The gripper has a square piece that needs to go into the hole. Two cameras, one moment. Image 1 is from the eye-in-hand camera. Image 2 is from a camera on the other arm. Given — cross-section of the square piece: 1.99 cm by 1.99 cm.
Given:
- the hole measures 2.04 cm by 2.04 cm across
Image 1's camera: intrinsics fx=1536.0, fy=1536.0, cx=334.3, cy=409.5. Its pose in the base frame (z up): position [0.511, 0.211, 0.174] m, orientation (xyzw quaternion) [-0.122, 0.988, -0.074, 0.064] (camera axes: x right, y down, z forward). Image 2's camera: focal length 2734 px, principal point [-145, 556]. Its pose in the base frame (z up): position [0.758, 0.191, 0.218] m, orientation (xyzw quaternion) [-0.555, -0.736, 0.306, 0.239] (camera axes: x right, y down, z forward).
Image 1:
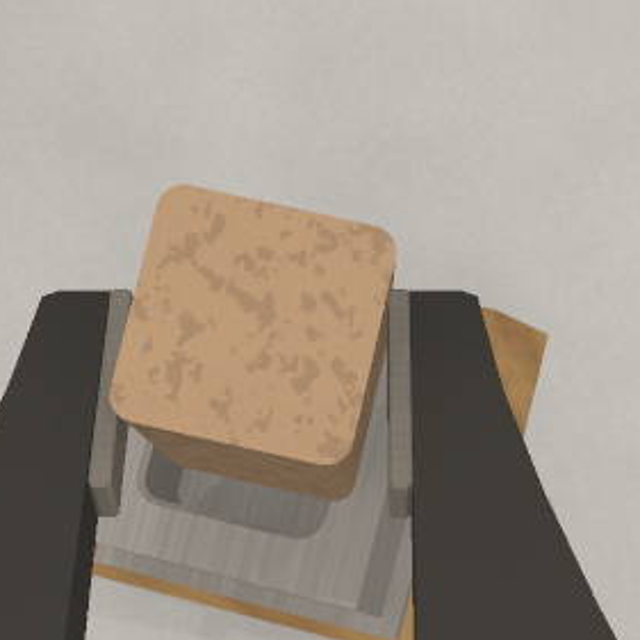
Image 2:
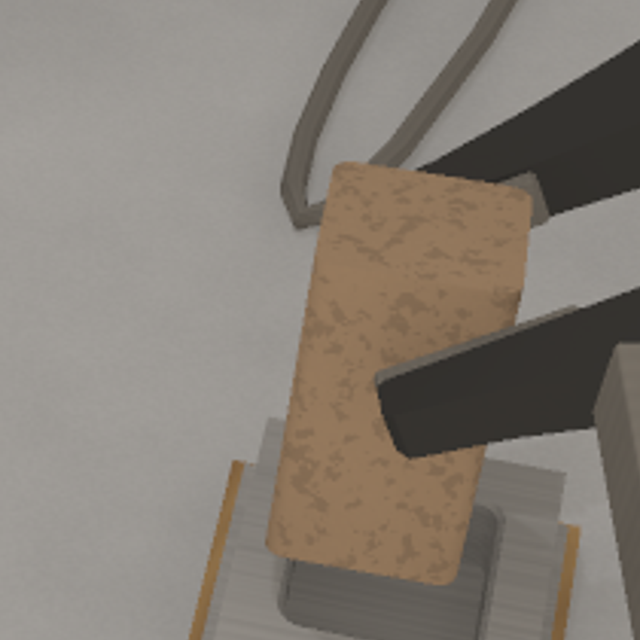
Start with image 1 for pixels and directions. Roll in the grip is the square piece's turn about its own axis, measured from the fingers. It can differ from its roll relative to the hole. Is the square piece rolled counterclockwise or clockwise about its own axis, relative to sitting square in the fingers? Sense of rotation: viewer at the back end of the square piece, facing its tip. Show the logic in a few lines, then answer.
Across its tip, its midline runs from [184, 369] to [371, 411]
Square in the fingers, that would run from [182, 390] to [374, 390]
So it's rolled about 13° clockwise
=> Clockwise
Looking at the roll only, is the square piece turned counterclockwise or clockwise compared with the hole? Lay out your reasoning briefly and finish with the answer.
Across its tip, its midline runs from [184, 369] to [371, 411]
Matched to the hole, that would run from [185, 366] to [371, 414]
So it's rolled about 2° counterclockwise
=> Counterclockwise
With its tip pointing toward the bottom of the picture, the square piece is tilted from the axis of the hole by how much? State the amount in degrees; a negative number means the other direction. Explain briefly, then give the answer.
Tip at [278, 390]
30 mm back along its center line: [258, 336]
If it were straight, that would be at [172, 316]
The difference has a component of 23.6 px toward the bottom of the picture
At about 11.46 px/mm, that's 23.6 / 11.46 = 2.1 mm
Its back end leans asin(2.1 / 30) = 4° that way, so its tip points toward the top of the picture
=> -4
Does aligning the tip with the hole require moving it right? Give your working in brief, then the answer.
Tip at [278, 390], hole at [249, 421]
Gap along the axis ≈ 2.9 mm
Pushed straight in, it lands at [286, 396]
Its miss has a component of 36.8 px right
Scale that way ≈ 9.07 px/mm
Offset = 36.8 / 9.07 = 4.1 mm
=> No
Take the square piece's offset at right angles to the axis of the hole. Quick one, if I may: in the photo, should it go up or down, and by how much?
Down, 2.5 mm
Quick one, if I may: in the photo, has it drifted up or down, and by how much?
Up, 2.5 mm
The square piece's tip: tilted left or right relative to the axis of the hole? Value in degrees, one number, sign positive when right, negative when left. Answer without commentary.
-14
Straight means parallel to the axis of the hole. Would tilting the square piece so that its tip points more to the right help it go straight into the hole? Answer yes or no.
yes
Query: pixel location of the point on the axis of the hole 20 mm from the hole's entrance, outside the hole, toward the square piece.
[181, 380]
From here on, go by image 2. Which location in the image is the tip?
[367, 513]
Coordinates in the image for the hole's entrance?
[392, 560]
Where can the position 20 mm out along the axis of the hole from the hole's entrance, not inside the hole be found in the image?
[417, 441]
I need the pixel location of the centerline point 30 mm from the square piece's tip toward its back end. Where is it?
[415, 275]
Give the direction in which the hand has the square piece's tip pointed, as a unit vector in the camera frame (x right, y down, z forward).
[-0.04, 0.77, 0.63]
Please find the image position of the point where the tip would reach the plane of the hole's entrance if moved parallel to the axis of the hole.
[364, 530]
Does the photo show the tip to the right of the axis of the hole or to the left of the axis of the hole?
Left
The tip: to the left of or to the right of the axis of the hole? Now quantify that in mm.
Left, 3.5 mm
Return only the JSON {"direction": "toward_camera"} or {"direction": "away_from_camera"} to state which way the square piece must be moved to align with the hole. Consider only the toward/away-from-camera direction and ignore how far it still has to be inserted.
{"direction": "toward_camera"}
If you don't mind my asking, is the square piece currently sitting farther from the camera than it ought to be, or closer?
farther
